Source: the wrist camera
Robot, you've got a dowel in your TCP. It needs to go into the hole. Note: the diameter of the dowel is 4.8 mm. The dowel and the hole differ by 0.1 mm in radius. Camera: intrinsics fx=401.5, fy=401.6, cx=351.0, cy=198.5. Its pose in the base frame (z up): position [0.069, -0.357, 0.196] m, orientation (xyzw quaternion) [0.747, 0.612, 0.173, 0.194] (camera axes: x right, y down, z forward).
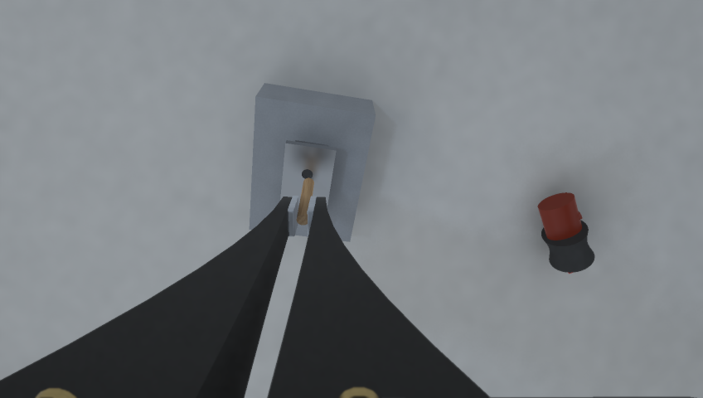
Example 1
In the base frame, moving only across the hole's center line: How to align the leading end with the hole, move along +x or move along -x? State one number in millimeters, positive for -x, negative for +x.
3

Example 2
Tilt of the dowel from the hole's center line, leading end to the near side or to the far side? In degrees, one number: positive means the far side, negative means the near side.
-1

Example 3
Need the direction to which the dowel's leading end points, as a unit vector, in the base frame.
[-0.01, 0.01, -1.00]

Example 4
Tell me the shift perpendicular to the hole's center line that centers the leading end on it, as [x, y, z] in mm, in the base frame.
[-2.5, -0.4, 0.0]

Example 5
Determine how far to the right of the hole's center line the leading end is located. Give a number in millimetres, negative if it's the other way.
1

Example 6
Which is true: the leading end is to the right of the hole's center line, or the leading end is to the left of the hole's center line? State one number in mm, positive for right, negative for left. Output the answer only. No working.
1

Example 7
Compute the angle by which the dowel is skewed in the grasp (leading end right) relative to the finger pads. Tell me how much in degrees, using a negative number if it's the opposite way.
0

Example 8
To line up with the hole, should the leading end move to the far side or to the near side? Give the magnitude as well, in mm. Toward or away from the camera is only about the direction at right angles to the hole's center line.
Near side, 2 mm

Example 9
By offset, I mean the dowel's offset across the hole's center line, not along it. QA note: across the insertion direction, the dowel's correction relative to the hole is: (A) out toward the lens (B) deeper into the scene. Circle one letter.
A

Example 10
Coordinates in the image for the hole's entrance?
(307, 174)

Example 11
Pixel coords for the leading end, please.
(308, 182)

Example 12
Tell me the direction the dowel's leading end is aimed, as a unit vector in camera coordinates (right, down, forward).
[-0.02, -0.51, 0.86]

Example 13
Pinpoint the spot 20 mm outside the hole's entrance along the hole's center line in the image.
(303, 196)

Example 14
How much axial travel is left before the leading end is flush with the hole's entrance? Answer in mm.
4 mm

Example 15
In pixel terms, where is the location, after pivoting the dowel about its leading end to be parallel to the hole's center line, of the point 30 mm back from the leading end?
(303, 219)

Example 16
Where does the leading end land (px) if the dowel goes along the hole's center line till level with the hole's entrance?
(309, 179)
